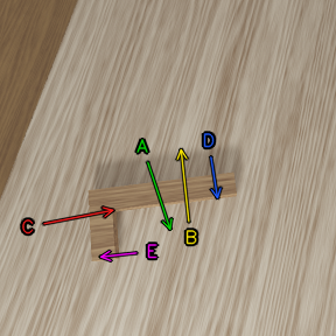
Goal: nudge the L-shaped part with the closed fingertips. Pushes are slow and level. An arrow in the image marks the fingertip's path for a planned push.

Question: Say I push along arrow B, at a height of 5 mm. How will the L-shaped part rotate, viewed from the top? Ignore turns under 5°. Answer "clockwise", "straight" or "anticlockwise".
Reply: anticlockwise

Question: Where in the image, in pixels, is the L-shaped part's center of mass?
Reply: (149, 203)
